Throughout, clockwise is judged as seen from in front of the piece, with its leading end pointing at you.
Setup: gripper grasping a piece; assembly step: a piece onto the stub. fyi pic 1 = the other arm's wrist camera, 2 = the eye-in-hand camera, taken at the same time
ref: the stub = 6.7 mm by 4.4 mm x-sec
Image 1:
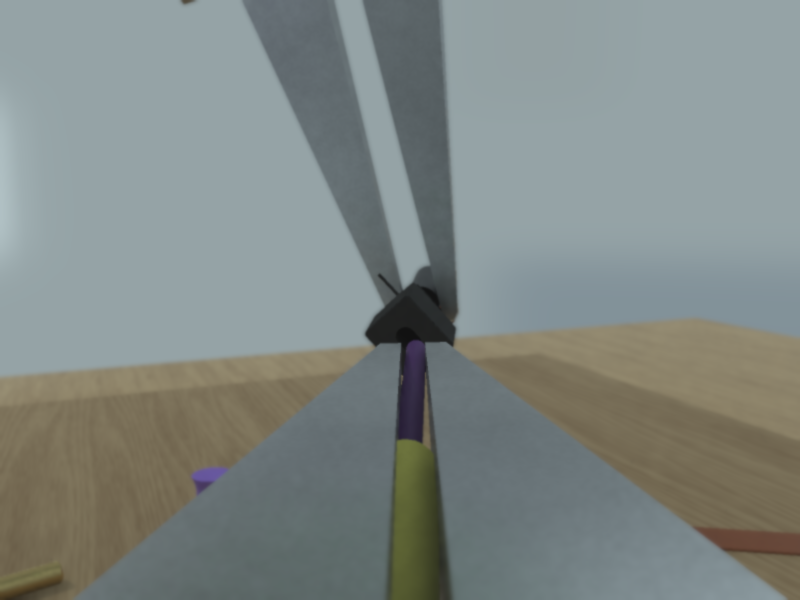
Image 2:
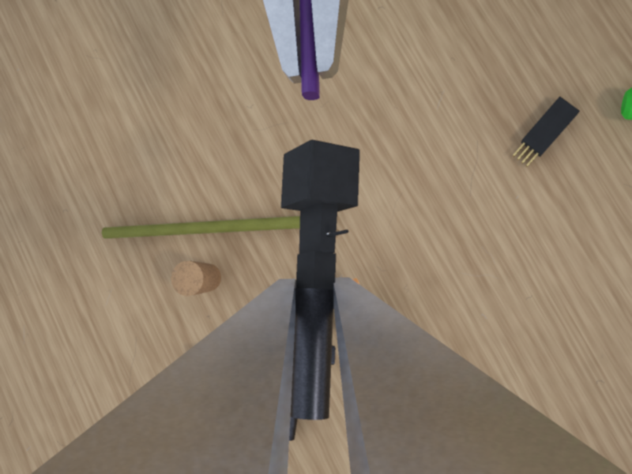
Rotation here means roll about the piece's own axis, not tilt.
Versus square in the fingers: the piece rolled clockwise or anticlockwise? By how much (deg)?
Anticlockwise, 28°
